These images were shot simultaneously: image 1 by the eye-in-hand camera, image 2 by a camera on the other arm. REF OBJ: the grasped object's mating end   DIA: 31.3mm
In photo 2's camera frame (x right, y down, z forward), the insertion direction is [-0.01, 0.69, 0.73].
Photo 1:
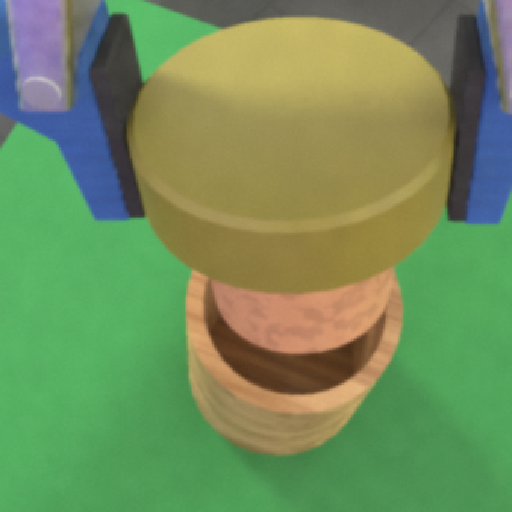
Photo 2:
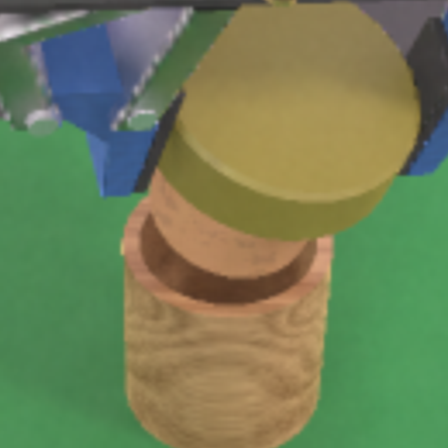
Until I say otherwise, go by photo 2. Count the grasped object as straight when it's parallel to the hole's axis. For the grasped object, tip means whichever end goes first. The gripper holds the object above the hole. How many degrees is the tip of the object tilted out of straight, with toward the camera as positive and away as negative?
-13.2°

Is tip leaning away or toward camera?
away

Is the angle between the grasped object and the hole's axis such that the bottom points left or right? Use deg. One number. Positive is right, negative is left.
-13.8

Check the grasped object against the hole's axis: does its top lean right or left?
right
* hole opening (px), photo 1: x=296, y=303
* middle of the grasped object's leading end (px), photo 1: x=302, y=278
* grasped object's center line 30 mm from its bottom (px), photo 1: x=294, y=142
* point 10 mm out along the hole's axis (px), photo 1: x=302, y=282
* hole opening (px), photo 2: x=228, y=241
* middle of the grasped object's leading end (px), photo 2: x=230, y=205
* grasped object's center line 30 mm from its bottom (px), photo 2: x=279, y=106
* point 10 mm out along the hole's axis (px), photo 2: x=229, y=200
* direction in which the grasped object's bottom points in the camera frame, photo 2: [-0.23, 0.48, 0.85]
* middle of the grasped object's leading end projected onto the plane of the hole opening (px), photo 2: x=229, y=244
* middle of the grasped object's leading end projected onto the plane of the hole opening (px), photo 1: x=297, y=298

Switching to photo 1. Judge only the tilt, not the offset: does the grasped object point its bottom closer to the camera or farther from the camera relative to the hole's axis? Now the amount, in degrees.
closer, 14.7°

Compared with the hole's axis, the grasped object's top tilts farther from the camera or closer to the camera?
farther
